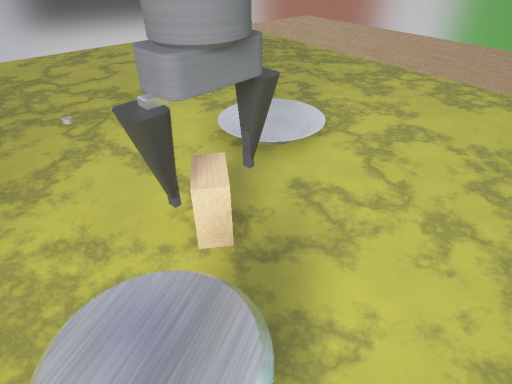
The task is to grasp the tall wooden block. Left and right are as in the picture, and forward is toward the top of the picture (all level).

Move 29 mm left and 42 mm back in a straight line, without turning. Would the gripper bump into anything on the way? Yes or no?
Yes
